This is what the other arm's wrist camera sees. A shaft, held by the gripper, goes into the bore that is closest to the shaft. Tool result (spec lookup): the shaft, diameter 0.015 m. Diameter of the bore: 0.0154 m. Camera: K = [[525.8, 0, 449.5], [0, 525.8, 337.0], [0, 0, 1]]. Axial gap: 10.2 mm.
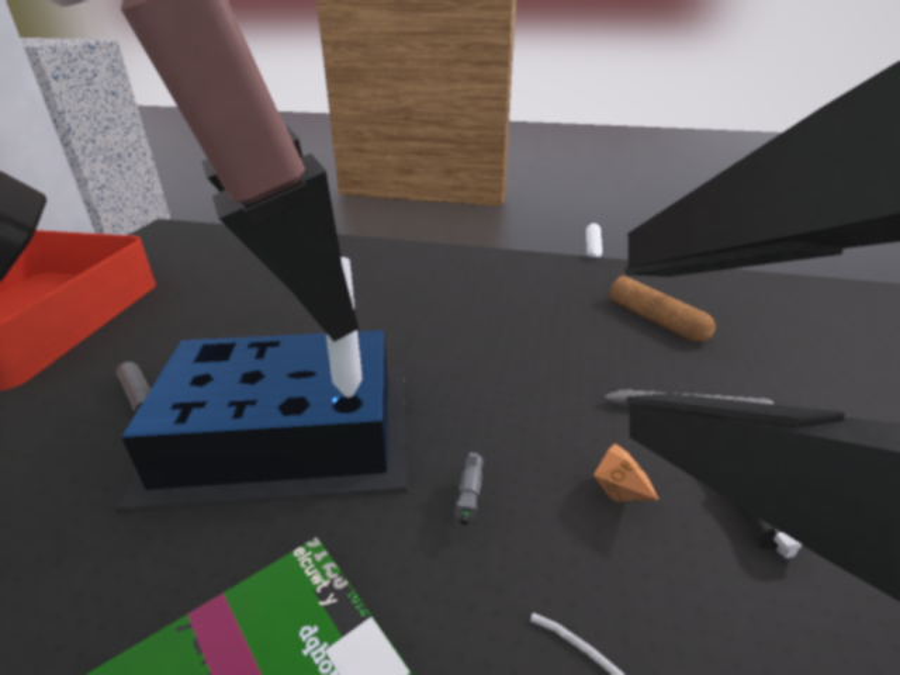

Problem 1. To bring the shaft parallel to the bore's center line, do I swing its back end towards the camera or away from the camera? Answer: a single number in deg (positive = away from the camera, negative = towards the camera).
-8
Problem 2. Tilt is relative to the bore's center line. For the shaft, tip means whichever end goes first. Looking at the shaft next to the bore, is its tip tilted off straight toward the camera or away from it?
Its tip is tilted off toward the camera.
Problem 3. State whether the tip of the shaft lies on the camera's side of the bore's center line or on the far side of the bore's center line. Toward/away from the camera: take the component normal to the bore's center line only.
camera's side
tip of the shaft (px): (349, 394)
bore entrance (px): (347, 403)
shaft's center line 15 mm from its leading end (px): (345, 369)
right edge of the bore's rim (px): (361, 400)
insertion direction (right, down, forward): [0.00, 0.84, 0.54]
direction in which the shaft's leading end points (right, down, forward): [0.02, 0.91, 0.42]
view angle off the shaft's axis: 60°
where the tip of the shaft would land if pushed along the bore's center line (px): (351, 409)
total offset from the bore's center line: 6 mm
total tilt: 8°
